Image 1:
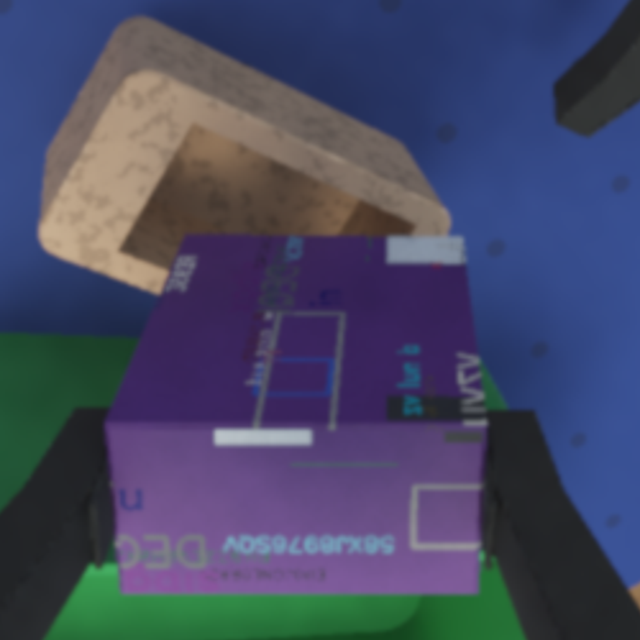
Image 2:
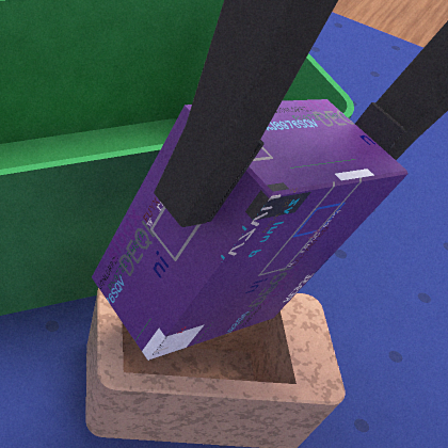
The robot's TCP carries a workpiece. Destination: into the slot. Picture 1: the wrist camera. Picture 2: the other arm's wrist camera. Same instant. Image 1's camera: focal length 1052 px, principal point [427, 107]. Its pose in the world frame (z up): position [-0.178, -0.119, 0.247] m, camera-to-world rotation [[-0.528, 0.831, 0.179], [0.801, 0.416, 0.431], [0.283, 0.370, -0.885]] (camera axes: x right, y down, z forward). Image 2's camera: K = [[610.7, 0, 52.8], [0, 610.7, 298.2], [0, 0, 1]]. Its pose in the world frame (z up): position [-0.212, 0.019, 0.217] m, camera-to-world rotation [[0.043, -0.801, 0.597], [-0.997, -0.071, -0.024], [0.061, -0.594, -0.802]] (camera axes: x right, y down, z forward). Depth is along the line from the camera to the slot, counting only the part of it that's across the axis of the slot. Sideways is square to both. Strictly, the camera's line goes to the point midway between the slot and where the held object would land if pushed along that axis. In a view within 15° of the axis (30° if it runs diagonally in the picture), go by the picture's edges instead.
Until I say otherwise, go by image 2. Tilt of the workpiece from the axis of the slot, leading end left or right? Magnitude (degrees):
Left, 11 deg
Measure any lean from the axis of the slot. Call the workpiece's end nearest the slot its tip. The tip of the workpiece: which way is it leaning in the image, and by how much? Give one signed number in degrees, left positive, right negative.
11°
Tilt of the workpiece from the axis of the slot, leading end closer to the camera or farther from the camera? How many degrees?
Closer, 11 deg
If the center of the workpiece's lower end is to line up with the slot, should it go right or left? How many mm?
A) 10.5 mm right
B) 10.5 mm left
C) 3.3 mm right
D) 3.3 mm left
A
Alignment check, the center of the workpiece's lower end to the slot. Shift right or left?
Right
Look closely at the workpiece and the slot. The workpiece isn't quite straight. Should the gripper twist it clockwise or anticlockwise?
clockwise
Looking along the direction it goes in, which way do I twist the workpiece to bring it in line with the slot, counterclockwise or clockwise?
Twist it 31° clockwise.
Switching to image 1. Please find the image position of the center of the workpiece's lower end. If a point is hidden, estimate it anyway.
[325, 303]
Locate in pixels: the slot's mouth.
[273, 237]
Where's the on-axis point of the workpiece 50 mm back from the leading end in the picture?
[305, 461]
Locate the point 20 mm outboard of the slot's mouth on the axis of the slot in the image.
[288, 286]
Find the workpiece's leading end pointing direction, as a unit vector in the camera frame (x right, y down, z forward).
[-0.03, -0.33, 0.94]
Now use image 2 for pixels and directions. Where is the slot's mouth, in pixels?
[205, 336]
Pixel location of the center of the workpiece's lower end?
[184, 299]
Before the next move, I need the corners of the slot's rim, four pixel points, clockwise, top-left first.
[121, 292], [278, 303], [296, 384], [123, 372]
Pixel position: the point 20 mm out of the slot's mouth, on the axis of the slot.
[221, 301]
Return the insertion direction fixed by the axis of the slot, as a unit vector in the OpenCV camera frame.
[-0.06, 0.59, 0.80]
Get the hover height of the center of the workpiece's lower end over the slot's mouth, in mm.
16.6 mm
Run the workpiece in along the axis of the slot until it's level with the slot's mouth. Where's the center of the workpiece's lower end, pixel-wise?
[173, 329]
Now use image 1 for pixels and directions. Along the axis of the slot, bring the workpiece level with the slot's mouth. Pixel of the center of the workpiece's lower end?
[310, 262]
